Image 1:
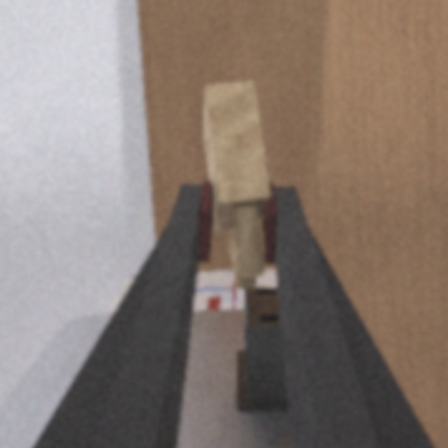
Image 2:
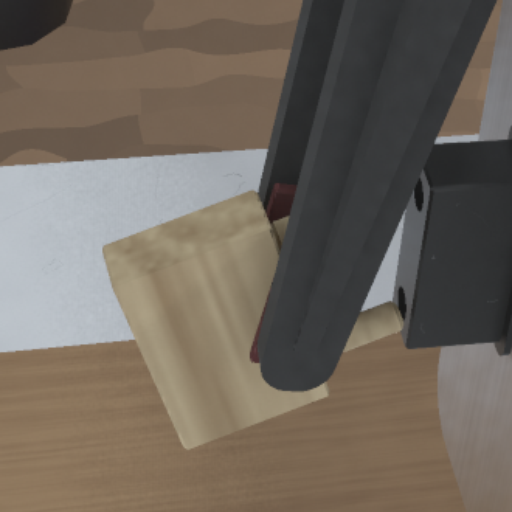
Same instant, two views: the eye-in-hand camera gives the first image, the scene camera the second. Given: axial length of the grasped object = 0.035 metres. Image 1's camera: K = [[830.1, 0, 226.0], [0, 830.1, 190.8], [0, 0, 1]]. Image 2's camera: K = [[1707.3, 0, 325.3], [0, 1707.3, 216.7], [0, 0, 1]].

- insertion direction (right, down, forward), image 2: [0.98, -0.06, 0.19]
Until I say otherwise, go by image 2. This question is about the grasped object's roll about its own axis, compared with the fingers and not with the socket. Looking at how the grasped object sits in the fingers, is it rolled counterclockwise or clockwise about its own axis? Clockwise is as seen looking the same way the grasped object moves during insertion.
counterclockwise
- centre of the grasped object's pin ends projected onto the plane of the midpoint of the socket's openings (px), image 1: x=250, y=306
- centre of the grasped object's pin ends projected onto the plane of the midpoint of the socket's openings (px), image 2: x=417, y=258
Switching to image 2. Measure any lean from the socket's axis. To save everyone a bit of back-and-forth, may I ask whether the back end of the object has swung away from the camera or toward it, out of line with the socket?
Away
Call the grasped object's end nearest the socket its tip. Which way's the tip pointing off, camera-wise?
Toward the camera.
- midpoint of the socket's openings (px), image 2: x=410, y=249
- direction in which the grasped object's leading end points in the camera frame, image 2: [0.93, -0.35, 0.06]
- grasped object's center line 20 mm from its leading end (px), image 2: x=247, y=312
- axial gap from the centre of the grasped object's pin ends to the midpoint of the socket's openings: 4.8 mm
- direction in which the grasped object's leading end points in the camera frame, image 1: [0.13, 0.97, -0.20]
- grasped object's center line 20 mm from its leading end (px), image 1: x=236, y=181
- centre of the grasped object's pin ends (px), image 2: x=383, y=260
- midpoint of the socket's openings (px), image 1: x=269, y=304
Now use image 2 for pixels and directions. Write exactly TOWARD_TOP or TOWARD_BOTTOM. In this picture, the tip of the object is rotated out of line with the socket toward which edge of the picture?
TOWARD_TOP
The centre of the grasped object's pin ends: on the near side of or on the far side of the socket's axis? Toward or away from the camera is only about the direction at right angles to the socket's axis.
near side
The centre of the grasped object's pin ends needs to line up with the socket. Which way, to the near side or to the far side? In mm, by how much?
3.8 mm to the far side
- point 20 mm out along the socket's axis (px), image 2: x=269, y=259
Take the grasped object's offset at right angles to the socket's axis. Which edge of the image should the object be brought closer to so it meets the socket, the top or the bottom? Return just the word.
top
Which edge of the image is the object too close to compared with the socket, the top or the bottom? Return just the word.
bottom
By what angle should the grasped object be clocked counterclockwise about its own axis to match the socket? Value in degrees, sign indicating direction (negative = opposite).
-5
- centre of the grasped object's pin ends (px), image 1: x=249, y=282
